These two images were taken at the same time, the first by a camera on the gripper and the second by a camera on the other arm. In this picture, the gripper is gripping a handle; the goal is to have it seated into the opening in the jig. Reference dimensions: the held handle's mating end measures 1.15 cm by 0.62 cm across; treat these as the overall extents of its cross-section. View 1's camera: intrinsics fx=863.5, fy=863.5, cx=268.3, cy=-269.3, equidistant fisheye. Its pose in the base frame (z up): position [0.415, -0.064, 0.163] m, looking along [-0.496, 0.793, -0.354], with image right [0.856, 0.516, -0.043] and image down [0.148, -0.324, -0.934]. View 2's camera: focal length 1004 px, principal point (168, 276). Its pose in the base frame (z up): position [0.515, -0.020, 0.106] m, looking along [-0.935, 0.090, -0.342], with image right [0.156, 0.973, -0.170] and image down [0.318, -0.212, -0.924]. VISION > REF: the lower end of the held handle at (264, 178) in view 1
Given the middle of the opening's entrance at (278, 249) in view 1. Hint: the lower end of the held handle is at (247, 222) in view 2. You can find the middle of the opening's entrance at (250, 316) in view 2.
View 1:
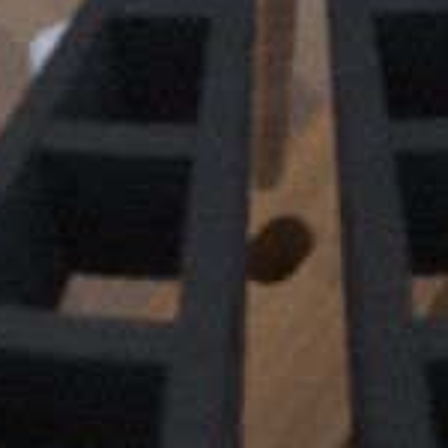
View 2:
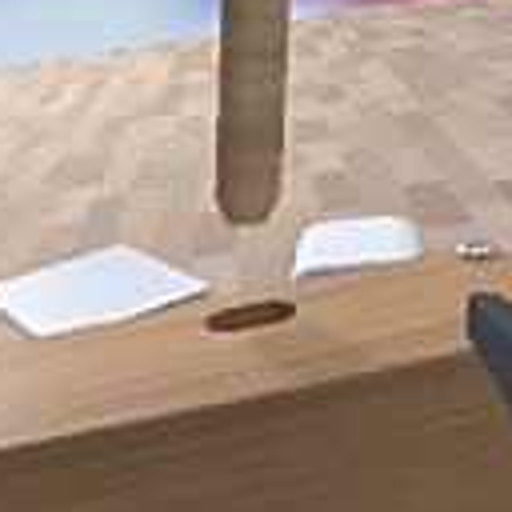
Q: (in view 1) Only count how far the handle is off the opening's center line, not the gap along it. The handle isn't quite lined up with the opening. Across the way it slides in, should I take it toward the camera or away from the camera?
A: toward

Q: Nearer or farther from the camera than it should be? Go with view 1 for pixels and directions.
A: farther

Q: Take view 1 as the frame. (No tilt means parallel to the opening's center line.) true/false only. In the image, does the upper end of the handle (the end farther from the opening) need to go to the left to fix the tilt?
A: true

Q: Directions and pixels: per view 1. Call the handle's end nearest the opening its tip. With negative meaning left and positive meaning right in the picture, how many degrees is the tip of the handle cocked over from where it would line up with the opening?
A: -5.6°

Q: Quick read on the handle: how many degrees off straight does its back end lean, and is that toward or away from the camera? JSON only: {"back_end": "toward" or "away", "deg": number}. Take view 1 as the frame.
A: {"back_end": "away", "deg": 9.2}

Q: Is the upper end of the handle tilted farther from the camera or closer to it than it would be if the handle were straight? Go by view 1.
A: farther

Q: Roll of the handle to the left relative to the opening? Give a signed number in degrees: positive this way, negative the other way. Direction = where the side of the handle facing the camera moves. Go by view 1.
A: -26.1

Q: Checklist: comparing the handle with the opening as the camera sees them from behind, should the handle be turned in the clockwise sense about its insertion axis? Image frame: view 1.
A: Yes
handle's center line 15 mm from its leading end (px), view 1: (269, 102)
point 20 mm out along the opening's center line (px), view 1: (272, 173)
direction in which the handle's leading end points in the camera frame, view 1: [-0.05, 0.98, 0.20]
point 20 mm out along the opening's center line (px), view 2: (232, 197)
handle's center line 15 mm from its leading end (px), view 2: (250, 128)
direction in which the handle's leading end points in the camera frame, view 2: [-0.01, 0.95, 0.31]
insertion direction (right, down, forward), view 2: [0.17, 0.92, 0.34]
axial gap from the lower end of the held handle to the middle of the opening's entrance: 14.6 mm
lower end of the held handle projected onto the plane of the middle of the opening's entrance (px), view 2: (259, 306)
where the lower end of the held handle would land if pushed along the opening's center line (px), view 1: (268, 232)

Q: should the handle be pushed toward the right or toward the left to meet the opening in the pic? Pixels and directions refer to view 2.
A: toward the left

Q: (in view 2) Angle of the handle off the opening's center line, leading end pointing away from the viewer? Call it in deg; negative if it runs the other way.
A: -2.4

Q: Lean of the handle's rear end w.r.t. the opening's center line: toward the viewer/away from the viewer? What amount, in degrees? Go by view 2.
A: 2.4° away
